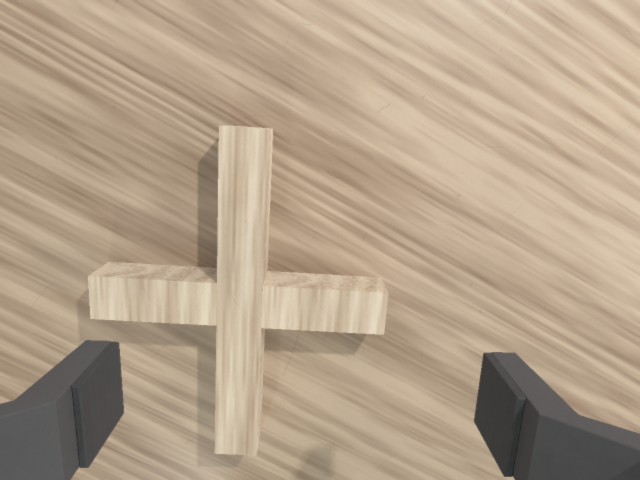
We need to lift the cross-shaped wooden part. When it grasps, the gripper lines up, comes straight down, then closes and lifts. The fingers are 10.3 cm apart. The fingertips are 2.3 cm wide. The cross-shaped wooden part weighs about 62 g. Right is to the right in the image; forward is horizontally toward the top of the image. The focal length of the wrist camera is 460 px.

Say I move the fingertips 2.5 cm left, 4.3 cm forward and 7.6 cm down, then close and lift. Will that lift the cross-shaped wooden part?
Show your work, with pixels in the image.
Open fingertips: [122, 190] and [365, 199]
Their height above the table: 1.1 cm
Way in: clear.
The fingers overlap it by 1.0 cm from their tips.
Width at the pads: 1.9 cm
Once gripped, the pads press on it head-on.
Weight: about 62 g
Center of mass: [242, 297], 4.7 cm horizontally from the middle of where it's gripped
The pads can hold that.
Answer: Yes

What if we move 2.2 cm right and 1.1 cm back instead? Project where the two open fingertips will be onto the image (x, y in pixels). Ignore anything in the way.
[200, 410] and [546, 419]

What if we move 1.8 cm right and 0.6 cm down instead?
[189, 365] and [528, 375]
